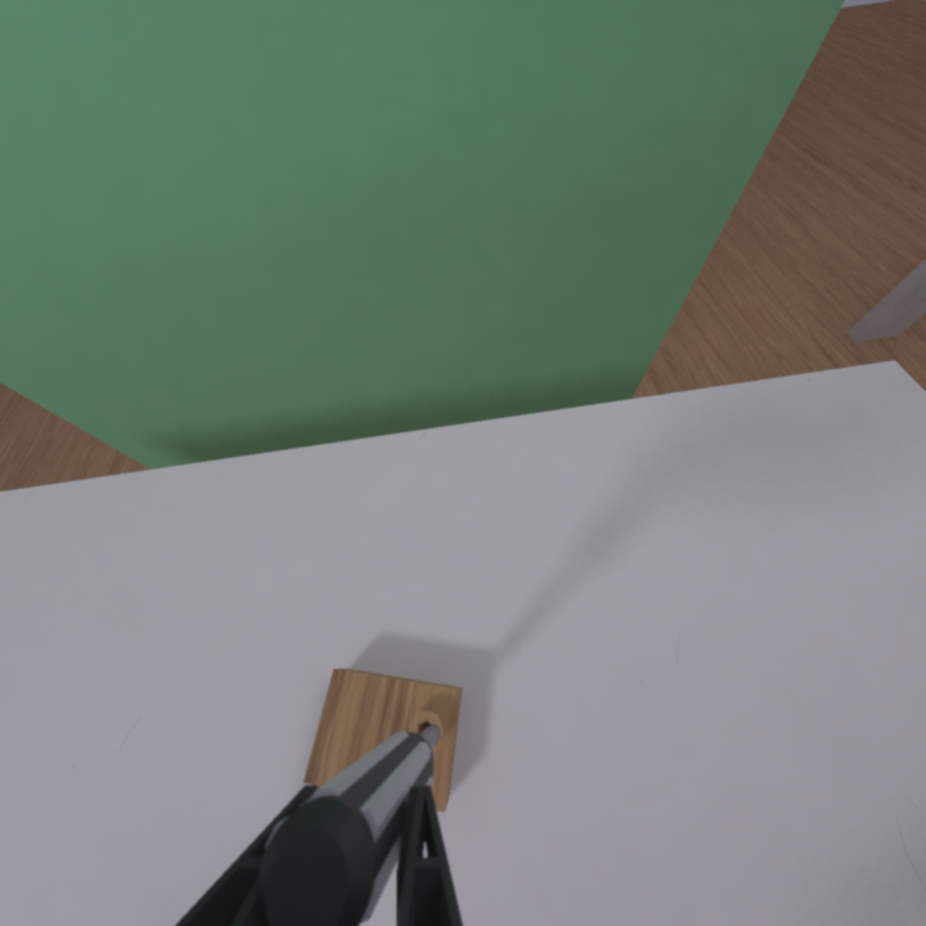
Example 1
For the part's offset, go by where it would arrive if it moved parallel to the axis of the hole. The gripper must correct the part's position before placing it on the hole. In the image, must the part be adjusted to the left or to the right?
To the left

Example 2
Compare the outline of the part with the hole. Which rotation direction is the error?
Counterclockwise

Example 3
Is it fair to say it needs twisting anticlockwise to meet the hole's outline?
No

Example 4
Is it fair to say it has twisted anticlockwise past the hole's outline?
Yes
